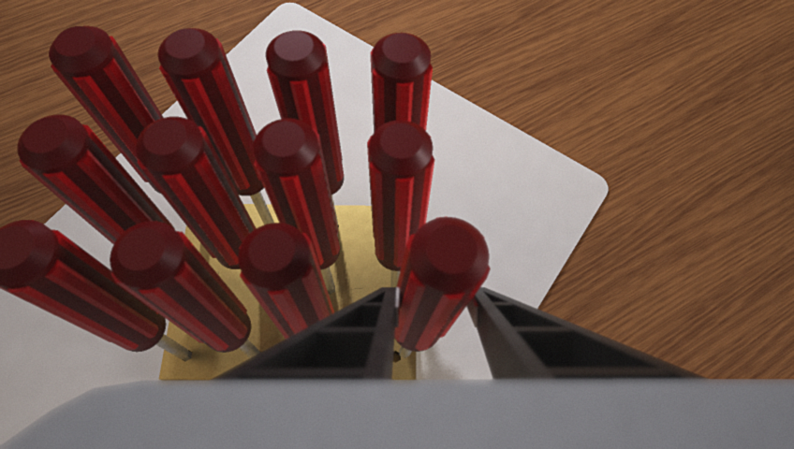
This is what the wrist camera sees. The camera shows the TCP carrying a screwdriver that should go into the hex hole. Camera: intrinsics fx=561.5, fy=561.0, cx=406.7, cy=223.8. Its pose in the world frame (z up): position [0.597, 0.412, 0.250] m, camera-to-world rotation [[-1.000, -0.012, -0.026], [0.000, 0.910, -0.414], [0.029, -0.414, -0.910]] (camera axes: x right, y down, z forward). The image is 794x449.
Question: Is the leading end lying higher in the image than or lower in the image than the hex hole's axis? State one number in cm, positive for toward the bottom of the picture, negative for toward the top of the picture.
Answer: 0.03
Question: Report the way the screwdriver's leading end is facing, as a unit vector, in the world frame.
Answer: [0.05, -0.04, -1.00]
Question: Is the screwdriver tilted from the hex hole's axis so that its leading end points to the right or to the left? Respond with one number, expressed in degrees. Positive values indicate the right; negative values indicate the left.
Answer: -3
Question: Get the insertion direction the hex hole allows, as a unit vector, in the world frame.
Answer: [0.00, 0.00, -1.00]
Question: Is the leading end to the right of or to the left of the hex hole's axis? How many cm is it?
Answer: right, 0.36 cm
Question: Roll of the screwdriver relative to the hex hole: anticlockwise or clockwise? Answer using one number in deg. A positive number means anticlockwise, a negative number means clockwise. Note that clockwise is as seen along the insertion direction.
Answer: 0
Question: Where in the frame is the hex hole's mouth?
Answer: (395, 356)
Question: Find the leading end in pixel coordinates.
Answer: (404, 352)
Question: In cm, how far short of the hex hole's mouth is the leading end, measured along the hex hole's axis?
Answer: Hard to tell from nearly end-on: roughly 0.00 to 2.30 cm. A side view would help.
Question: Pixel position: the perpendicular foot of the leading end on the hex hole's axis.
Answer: (395, 351)
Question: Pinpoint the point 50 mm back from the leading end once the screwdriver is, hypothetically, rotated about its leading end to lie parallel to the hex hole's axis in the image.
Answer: (408, 321)
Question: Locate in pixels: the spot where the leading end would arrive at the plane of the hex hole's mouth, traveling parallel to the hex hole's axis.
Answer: (403, 357)
